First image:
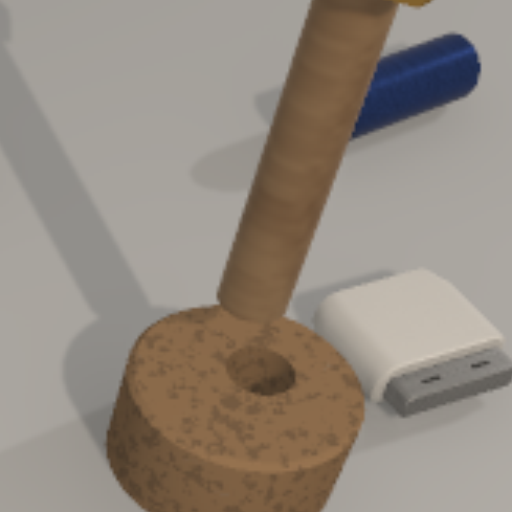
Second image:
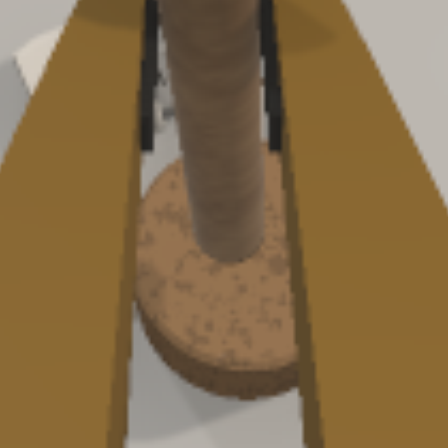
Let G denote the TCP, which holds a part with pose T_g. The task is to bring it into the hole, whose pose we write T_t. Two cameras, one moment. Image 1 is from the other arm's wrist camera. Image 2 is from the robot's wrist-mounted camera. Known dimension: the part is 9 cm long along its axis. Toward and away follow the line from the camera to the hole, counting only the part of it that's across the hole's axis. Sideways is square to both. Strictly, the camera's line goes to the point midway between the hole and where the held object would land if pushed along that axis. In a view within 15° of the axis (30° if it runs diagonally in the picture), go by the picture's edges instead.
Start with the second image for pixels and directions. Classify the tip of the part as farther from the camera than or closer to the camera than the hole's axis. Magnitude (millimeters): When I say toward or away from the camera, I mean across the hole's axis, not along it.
6.2 mm closer
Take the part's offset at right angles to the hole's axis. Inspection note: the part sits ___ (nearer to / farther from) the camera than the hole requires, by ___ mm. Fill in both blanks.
Nearer to, 6.2 mm
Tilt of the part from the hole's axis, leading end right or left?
Right
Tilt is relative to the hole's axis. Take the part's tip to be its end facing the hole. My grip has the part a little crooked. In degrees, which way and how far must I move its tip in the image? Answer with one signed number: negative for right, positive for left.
2°
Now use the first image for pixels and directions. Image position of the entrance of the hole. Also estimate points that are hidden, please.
[260, 370]
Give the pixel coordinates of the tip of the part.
[252, 300]
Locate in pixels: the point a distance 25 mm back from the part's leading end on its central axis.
[290, 187]
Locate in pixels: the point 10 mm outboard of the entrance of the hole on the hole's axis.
[274, 332]
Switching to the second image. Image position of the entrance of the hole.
[230, 229]
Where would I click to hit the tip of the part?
[229, 227]
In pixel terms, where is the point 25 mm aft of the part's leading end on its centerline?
[223, 167]
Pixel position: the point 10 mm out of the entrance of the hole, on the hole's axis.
[230, 209]
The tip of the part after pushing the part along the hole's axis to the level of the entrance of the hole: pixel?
[228, 261]
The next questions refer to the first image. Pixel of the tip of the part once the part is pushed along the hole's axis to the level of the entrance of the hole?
[228, 367]
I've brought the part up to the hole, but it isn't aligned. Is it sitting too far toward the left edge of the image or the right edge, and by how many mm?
The left edge, 6.0 mm
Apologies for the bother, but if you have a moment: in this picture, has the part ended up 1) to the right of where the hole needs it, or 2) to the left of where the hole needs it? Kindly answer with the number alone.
2
